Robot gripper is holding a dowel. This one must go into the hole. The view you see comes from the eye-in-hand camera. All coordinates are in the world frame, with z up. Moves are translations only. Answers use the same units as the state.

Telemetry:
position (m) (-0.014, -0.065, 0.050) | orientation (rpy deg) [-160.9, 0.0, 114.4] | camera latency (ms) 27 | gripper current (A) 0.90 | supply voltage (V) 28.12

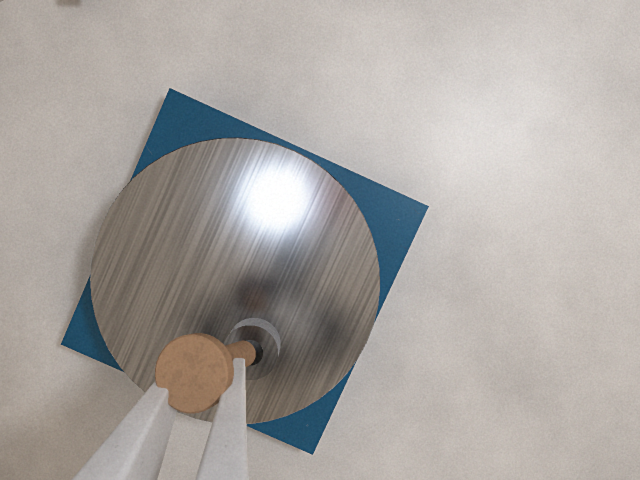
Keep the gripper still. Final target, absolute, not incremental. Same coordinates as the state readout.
(-0.014, -0.065, 0.050)
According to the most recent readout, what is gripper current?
0.90 A
